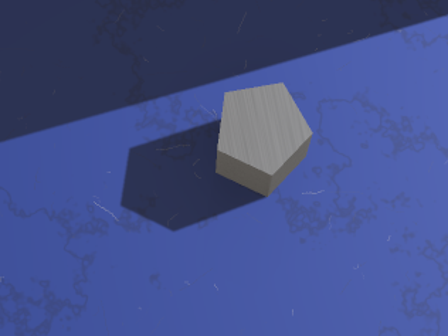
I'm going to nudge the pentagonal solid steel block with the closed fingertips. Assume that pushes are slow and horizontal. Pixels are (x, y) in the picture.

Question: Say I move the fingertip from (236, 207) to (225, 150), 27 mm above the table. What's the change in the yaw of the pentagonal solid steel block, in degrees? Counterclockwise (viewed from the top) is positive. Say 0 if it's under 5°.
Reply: -25

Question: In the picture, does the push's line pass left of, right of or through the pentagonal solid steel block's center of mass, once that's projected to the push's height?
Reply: Left of it

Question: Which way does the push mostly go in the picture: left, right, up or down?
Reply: up
